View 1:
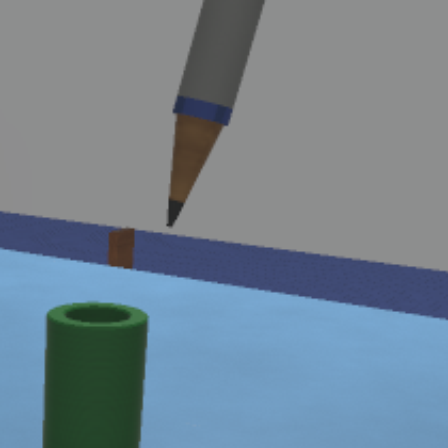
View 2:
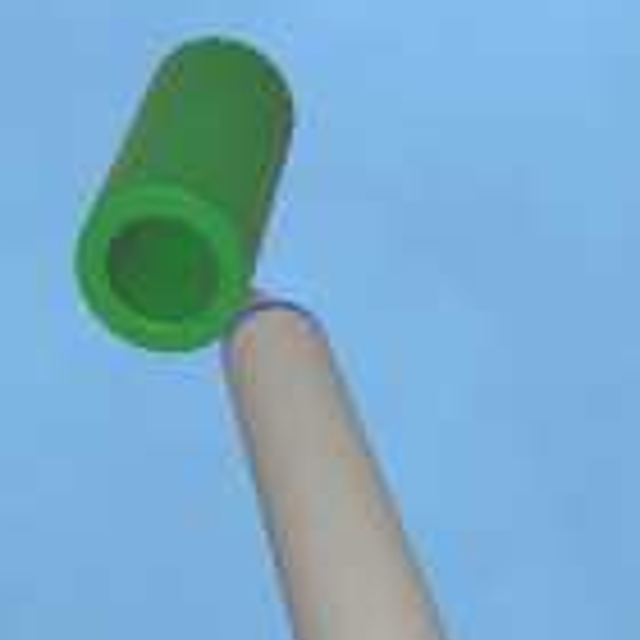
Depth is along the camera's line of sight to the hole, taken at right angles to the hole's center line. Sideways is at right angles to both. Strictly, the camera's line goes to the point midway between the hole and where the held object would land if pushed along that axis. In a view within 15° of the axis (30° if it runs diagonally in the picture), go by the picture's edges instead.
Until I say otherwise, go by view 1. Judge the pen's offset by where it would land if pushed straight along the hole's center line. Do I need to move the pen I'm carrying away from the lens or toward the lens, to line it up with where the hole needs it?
I need to move it toward the lens.
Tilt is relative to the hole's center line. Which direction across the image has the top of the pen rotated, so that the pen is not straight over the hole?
Right
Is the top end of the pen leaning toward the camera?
No
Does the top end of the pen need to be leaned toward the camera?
Yes
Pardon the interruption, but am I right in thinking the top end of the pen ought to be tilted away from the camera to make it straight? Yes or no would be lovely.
No
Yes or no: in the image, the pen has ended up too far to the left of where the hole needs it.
No
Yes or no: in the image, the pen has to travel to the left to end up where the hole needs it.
Yes
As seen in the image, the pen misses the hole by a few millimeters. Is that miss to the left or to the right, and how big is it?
To the right, 13.1 mm
